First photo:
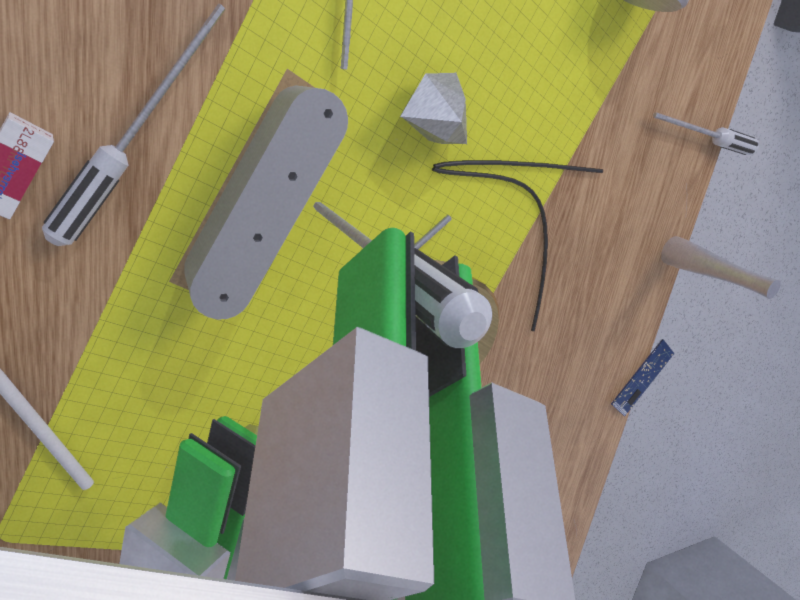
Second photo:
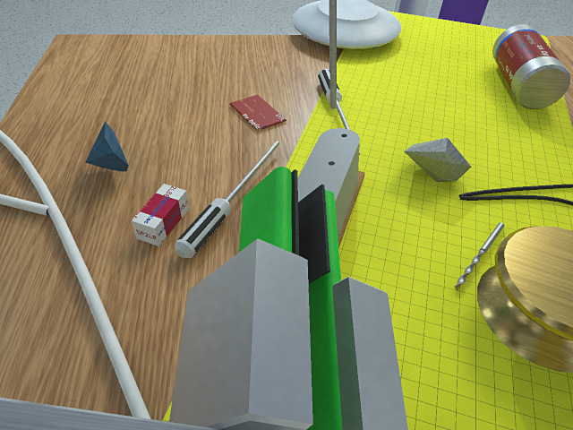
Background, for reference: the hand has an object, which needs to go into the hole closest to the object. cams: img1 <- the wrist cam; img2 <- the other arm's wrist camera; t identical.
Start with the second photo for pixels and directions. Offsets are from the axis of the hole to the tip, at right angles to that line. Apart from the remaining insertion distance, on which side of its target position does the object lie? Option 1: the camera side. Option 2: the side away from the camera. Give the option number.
1
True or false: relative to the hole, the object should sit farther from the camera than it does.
True
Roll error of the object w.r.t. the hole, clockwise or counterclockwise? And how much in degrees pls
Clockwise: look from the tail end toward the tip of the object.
Hard to tell from this view: probably between 18° clockwise and 12° counterclockwise. A closer look or another angle would help.
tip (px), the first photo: (317, 205)
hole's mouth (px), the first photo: (292, 176)
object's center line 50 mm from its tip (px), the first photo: (363, 241)
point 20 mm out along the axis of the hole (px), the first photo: (304, 184)
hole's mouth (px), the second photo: (331, 163)
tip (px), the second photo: (333, 107)
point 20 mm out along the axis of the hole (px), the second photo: (331, 133)
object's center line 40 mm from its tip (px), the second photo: (332, 27)
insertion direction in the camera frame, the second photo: [0.08, 0.73, 0.68]
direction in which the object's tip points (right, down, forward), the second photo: [0.08, 0.72, 0.69]
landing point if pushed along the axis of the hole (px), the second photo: (333, 167)
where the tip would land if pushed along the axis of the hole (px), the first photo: (293, 187)
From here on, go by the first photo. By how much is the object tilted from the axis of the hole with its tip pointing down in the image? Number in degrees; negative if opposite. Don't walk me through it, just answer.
0
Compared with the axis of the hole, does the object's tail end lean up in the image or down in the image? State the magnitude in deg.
0°
